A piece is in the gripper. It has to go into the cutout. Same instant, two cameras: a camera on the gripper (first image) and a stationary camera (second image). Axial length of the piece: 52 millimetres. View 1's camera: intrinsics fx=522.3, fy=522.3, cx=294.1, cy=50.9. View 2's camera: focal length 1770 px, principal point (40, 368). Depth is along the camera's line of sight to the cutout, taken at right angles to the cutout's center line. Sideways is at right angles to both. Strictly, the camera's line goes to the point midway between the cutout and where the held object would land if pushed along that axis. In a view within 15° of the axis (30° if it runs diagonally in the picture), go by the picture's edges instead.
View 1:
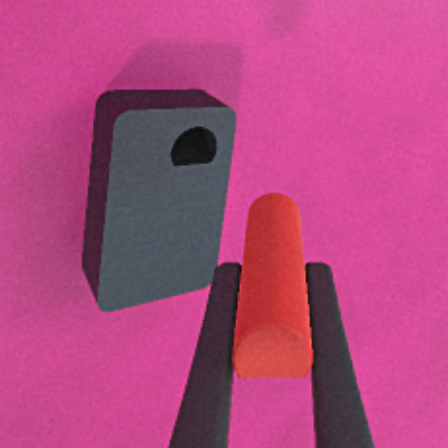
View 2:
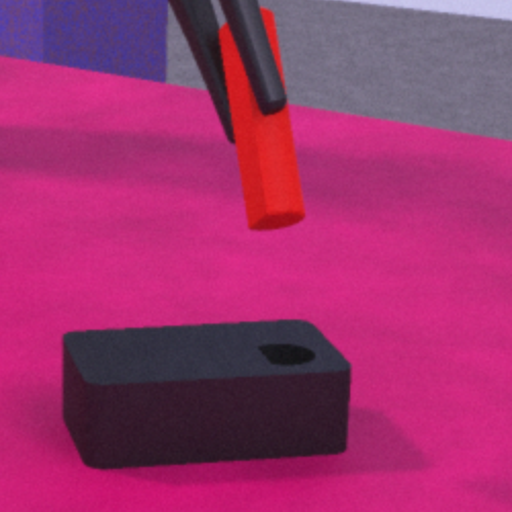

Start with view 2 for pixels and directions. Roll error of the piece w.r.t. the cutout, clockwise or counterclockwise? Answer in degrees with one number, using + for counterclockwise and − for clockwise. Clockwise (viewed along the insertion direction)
8

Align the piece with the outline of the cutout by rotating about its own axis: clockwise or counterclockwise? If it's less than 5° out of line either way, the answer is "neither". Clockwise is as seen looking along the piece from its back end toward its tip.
clockwise

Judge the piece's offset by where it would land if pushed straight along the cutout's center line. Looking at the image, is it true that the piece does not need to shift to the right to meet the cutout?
No

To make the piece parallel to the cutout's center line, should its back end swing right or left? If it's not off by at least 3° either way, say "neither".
right

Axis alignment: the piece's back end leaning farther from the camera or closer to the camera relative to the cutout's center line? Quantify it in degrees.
farther, 30°

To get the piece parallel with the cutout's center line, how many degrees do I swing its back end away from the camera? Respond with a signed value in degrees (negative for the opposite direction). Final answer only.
-30

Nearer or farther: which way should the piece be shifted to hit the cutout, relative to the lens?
Farther

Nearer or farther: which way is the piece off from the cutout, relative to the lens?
Nearer
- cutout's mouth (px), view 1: (194, 150)
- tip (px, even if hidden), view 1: (273, 216)
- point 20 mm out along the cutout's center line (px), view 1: (221, 175)
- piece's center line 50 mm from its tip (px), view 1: (272, 352)
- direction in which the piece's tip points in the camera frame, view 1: [-0.03, -0.20, 0.98]
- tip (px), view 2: (274, 222)
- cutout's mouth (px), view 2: (283, 354)
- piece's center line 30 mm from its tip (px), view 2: (256, 103)
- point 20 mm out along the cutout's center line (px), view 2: (286, 277)
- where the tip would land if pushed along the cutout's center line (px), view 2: (268, 367)
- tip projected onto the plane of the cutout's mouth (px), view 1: (216, 165)
